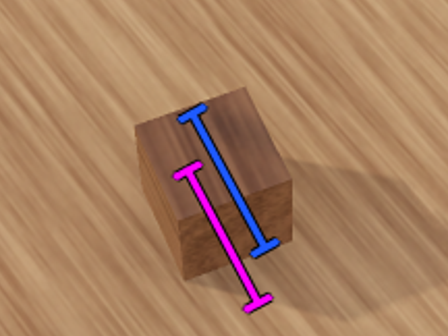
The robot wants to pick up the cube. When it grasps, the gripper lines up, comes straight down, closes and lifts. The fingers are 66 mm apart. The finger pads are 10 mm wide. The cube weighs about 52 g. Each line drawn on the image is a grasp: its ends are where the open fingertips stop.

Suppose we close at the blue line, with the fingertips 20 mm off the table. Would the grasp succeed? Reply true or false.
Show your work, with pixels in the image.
Open fingertips: (192, 113) and (265, 247)
Way in: clear.
The fingers overlap it by 25 mm from their tips.
Width at the pads: 44 mm
Once gripped, the pads press on it head-on.
Weight: about 52 g
Center of mass: (214, 184), 6 mm horizontally from the middle of where it's gripped
The pads can hold that.
Answer: true
